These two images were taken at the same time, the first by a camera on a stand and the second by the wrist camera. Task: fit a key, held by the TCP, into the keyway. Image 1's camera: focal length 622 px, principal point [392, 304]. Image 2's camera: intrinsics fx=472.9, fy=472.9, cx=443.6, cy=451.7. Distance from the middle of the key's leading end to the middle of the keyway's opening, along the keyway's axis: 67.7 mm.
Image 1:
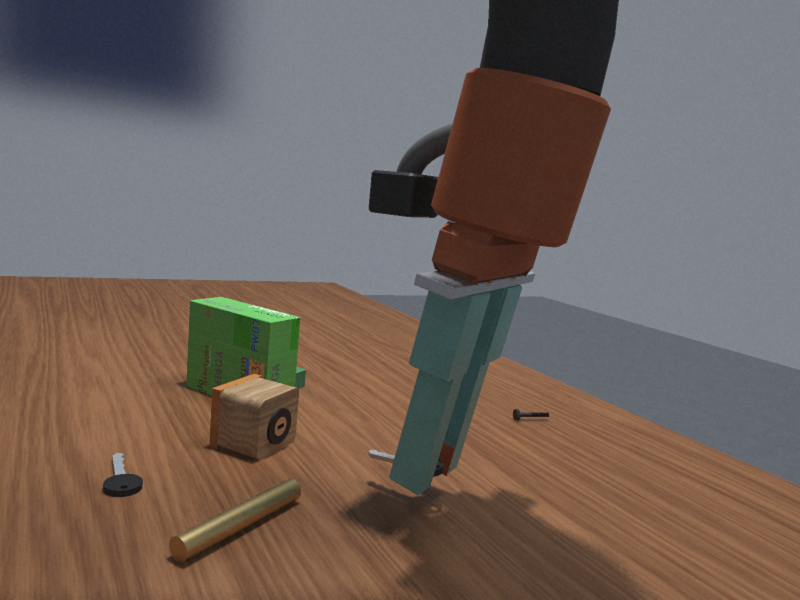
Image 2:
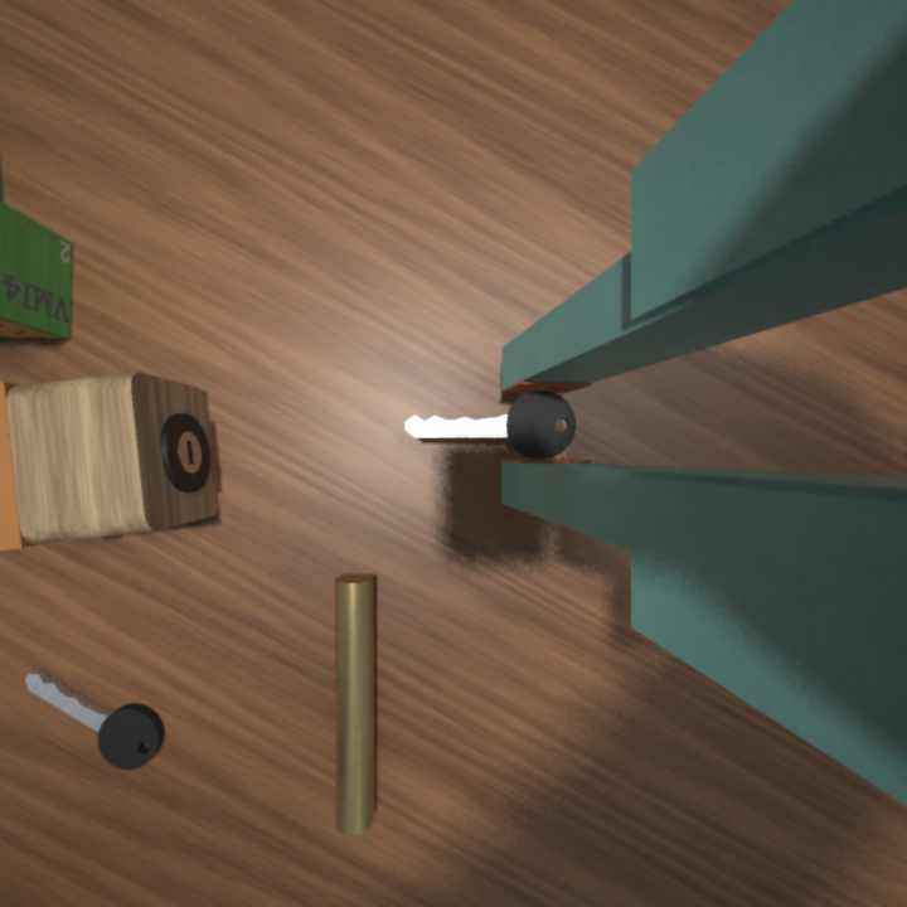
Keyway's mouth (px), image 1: [280, 426]
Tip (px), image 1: [369, 452]
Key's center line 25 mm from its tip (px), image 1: [403, 461]
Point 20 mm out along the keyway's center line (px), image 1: [305, 434]
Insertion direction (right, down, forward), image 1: [-0.90, -0.17, 0.41]
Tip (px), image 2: [406, 425]
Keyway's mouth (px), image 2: [190, 452]
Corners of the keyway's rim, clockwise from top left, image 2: [186, 440], [191, 441], [194, 464], [188, 464]
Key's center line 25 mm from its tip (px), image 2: [486, 425]
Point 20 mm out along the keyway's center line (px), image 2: [254, 445]
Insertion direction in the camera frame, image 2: [-0.99, 0.11, 0.00]
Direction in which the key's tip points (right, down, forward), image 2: [-0.99, 0.00, 0.10]
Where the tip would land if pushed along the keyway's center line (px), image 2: [189, 450]
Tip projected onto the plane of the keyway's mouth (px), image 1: [281, 425]
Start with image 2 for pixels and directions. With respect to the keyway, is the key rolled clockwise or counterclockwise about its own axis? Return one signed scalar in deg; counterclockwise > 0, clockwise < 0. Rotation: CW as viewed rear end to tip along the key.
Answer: 0
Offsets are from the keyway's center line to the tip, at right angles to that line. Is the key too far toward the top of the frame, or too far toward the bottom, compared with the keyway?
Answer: Too far toward the top
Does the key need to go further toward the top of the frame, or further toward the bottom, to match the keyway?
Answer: Further toward the bottom
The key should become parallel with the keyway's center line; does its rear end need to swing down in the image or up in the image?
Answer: Up
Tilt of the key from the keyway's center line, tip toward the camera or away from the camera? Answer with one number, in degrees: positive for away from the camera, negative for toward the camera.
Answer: 6
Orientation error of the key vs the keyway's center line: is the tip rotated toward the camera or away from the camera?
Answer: Away
